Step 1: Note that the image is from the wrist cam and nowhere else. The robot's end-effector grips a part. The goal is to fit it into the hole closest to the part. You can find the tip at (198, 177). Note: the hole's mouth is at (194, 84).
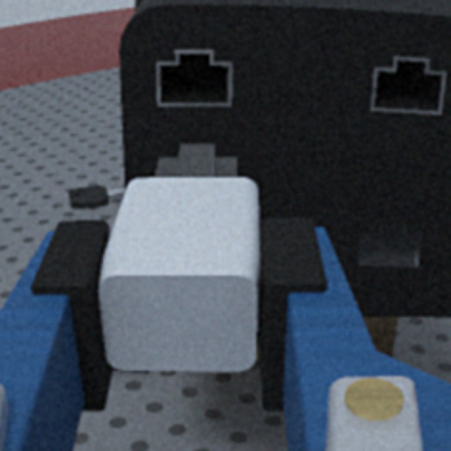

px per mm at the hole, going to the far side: 5.5
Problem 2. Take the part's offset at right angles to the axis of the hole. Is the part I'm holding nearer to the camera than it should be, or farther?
It's farther than it should be.
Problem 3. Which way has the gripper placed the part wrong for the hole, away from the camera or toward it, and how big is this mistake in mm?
Away from the camera, 8.3 mm.
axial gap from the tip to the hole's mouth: 2.26 cm
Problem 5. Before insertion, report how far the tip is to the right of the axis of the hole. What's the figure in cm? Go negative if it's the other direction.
0.25
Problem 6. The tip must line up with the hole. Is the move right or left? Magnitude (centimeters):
left, 0.25 cm
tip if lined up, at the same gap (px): (188, 124)
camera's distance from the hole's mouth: 13.5 cm
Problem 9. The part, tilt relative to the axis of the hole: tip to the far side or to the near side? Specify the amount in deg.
near side, 0.3°
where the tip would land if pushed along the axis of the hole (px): (203, 129)
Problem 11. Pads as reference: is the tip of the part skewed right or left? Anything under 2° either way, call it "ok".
ok
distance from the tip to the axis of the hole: 0.86 cm
